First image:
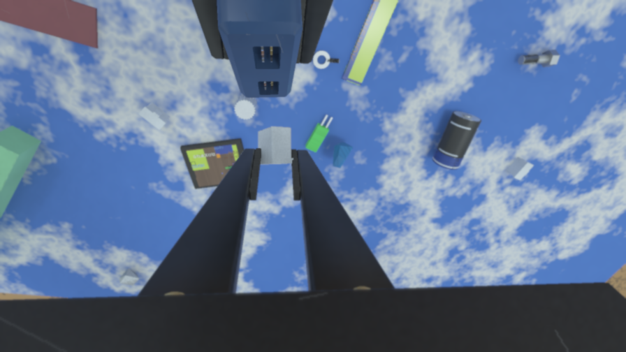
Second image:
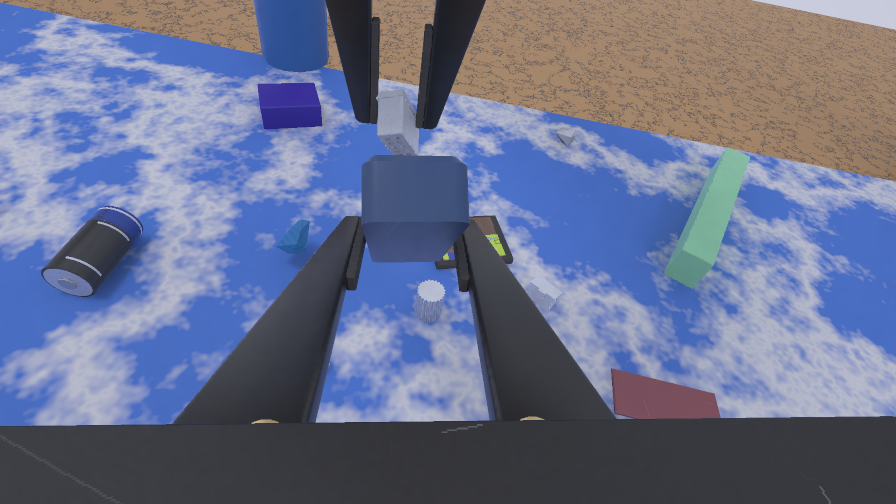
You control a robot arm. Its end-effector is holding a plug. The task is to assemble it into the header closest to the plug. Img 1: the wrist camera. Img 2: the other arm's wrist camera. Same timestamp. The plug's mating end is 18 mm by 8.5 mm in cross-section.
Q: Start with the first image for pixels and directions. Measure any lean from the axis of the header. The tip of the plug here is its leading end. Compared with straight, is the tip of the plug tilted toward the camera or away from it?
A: The tip is tilted 3° toward the camera.
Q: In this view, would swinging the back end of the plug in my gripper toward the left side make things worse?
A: Yes
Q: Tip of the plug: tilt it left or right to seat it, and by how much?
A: Left by 2°
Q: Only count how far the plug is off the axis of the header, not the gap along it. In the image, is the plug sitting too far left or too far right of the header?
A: Right
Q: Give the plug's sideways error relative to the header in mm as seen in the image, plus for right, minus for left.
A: +1 mm
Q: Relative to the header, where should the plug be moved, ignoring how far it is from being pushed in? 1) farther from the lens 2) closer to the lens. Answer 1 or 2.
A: 1
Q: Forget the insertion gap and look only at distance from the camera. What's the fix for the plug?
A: Move it away from the camera.
